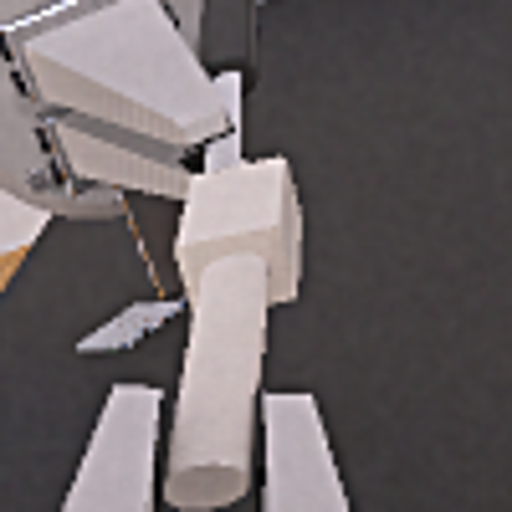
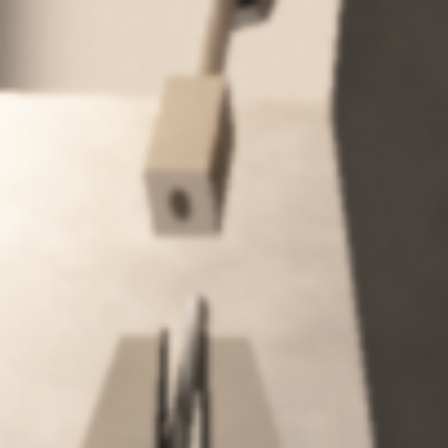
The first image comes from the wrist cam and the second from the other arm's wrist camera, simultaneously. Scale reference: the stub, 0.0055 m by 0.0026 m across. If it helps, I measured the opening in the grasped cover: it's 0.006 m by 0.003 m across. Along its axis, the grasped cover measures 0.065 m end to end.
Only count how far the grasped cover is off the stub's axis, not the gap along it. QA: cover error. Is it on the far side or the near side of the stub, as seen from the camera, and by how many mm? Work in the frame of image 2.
Far side, 6.1 mm

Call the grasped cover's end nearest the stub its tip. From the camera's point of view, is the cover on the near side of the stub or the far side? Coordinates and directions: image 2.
The far side.

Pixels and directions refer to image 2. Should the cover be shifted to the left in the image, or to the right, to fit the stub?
It should be shifted to the right.

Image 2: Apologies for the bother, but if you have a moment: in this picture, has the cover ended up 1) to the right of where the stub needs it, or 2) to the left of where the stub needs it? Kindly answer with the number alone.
2

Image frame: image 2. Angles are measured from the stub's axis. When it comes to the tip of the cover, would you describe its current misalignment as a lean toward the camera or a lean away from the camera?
Away

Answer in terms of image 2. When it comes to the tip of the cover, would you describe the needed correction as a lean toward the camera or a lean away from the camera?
Toward

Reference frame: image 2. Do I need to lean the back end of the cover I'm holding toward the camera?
No.
